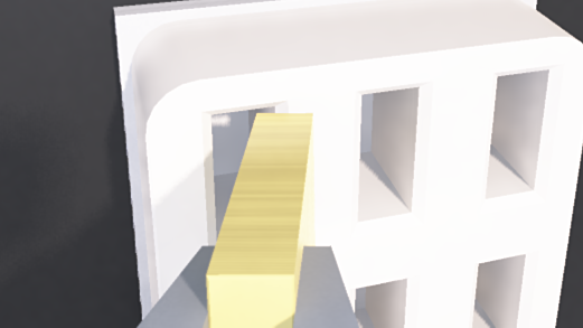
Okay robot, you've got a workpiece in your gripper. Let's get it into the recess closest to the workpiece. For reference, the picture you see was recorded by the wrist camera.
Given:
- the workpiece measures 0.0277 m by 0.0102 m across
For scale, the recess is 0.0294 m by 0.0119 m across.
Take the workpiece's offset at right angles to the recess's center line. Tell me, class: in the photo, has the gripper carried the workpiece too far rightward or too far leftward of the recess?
It has carried it too far rightward.
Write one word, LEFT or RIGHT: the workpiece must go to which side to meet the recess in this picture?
LEFT
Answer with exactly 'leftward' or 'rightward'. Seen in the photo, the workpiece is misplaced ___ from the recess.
rightward
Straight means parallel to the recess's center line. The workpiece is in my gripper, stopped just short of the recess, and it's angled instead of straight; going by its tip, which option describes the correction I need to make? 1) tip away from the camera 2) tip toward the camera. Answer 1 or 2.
2
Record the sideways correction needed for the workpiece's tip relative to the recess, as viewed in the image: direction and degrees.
Left, 14°
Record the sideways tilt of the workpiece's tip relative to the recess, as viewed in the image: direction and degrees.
Right, 14°
